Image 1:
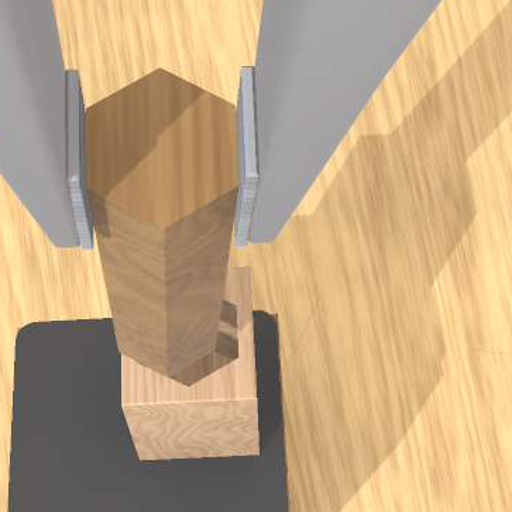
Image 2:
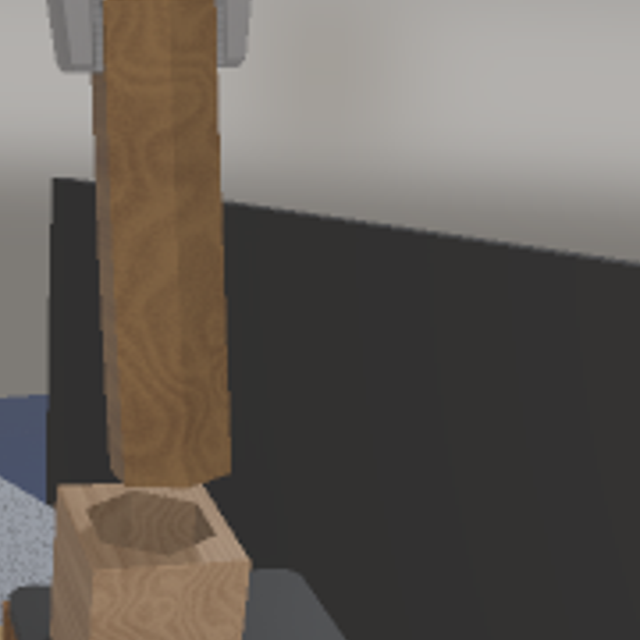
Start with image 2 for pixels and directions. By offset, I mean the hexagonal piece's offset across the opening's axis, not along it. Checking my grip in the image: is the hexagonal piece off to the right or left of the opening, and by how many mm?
Right, 3.4 mm
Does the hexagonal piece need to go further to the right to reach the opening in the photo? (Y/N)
N
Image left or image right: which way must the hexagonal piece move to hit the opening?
Image left
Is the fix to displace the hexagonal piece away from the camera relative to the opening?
No
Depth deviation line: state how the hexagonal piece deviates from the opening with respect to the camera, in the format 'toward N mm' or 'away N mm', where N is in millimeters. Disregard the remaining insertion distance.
away 3.6 mm
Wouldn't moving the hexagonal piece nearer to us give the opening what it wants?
Yes
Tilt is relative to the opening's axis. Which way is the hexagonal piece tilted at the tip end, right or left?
Right
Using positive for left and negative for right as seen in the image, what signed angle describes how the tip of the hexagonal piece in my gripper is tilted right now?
-8°
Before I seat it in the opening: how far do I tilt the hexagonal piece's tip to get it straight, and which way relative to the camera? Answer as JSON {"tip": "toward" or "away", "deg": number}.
{"tip": "away", "deg": 9}
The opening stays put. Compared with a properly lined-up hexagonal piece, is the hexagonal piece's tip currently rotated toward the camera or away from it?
The tip is rotated 9° toward the camera.
